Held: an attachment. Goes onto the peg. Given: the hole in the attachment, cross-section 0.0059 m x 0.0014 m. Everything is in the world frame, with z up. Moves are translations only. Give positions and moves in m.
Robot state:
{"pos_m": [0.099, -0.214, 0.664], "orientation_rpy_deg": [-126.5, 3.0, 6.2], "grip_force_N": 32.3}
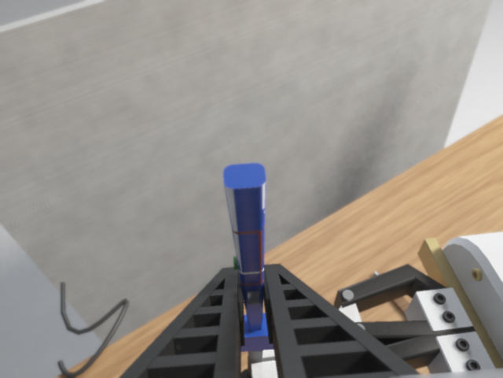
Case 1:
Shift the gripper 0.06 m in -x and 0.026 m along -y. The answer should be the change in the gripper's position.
[-0.060, -0.026, 0.000]
